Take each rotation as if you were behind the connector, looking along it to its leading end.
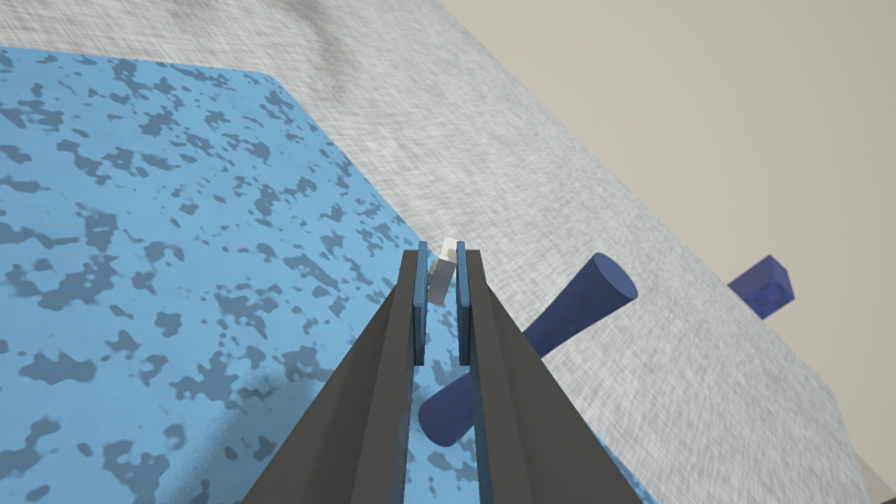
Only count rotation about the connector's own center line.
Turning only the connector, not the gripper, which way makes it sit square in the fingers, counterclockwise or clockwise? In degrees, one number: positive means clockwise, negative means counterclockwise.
-15.8

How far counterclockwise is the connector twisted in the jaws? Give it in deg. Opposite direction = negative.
-15.8
